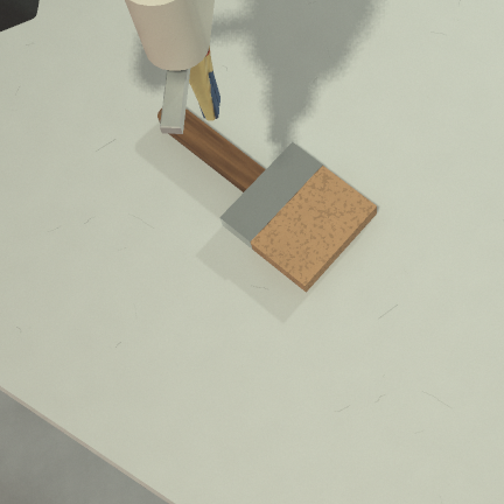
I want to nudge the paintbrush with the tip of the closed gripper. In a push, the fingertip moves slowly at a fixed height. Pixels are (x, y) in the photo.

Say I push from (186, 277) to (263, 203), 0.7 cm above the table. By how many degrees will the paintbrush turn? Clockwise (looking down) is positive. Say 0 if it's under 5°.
0
